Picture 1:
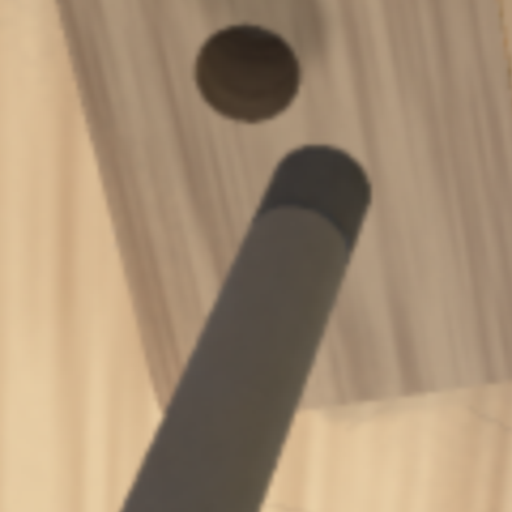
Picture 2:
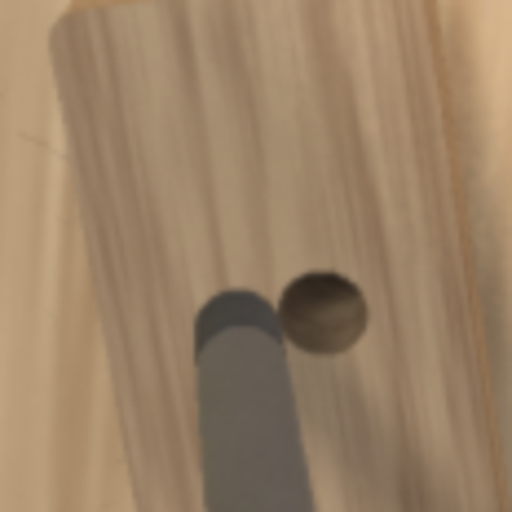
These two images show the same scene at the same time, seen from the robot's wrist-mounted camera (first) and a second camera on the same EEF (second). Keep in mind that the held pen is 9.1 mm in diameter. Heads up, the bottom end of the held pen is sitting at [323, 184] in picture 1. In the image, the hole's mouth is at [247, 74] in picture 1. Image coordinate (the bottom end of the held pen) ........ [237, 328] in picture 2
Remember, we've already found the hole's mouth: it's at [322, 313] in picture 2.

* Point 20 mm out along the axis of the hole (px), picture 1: [231, 153]
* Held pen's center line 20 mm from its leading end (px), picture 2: [245, 395]
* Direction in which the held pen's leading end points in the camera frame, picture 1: [0.04, -0.52, 0.86]
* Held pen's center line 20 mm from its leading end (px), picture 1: [280, 292]
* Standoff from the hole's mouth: 16.3 mm
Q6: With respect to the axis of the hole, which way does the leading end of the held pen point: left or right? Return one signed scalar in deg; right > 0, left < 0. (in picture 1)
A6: 8
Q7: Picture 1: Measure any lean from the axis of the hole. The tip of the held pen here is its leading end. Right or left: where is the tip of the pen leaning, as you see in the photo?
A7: right
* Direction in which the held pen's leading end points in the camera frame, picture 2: [-0.04, -0.19, 0.98]
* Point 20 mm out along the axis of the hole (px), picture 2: [309, 386]
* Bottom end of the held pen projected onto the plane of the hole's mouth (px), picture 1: [330, 118]
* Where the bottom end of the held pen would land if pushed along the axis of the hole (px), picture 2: [252, 273]
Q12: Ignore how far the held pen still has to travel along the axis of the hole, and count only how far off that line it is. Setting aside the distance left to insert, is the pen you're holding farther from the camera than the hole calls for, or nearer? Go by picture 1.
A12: Farther
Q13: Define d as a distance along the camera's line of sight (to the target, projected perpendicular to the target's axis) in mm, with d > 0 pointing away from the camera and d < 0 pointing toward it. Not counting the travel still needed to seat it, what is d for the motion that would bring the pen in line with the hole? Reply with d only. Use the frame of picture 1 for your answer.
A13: -3.2
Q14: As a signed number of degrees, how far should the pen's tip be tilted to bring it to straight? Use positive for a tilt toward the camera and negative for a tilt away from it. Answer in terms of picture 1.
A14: -5°
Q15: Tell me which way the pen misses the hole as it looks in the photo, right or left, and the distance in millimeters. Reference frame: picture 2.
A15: Left, 8.6 millimeters
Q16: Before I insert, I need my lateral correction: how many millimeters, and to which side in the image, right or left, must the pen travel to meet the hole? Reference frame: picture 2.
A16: 8.6 mm, right
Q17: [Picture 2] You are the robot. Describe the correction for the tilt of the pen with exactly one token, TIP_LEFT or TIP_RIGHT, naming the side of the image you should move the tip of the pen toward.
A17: TIP_RIGHT
